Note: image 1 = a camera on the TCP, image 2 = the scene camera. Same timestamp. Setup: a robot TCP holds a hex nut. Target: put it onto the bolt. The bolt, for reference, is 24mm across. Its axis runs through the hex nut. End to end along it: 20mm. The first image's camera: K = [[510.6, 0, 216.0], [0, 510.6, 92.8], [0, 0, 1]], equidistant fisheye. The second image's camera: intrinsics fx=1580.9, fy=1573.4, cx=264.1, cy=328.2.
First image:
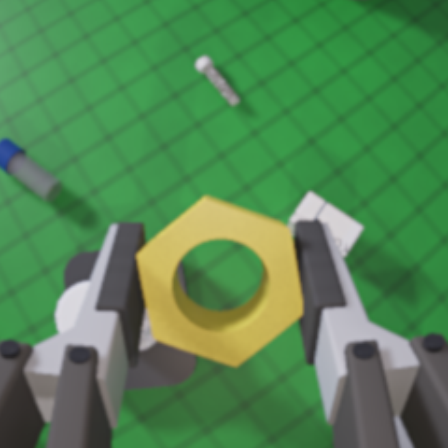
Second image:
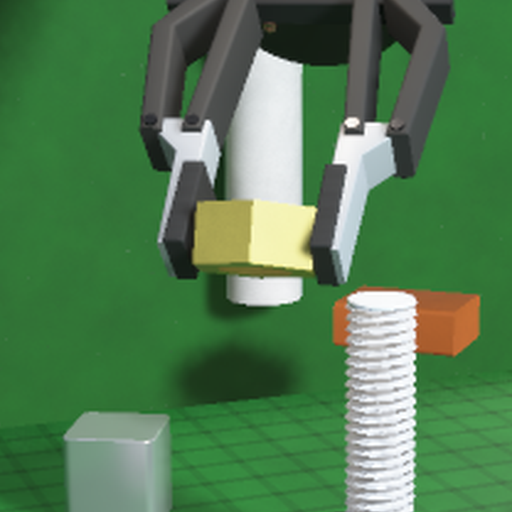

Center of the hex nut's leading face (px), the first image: [220, 270]
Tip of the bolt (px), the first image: [91, 317]
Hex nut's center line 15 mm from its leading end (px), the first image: [220, 281]
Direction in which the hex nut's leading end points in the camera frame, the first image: [0.00, 0.16, 0.99]
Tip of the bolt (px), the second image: [381, 298]
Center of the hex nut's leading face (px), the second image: [255, 271]
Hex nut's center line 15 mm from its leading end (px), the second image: [258, 226]
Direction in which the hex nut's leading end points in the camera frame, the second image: [-0.06, 1.00, -0.07]
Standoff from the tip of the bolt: 10.3 mm
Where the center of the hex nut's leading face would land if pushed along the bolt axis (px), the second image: [255, 302]
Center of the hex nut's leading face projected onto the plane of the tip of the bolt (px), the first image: [220, 275]
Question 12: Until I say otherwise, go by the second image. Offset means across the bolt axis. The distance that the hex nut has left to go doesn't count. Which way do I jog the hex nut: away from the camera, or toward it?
away
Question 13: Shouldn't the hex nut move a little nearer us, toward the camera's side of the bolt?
No
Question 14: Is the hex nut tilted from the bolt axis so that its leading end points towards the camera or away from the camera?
Towards
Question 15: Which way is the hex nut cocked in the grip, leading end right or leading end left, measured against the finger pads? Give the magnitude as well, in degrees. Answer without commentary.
0 degrees
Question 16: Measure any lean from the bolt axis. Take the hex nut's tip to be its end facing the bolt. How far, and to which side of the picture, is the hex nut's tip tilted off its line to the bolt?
4° to the left
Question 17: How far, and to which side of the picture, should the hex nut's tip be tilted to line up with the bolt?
4° to the right
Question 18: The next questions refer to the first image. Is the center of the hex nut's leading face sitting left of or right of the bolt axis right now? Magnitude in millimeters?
39.3 mm right
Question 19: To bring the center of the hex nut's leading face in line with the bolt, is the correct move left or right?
Left
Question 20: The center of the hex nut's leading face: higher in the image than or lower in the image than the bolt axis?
Higher
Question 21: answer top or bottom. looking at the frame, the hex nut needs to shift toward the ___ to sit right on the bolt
bottom
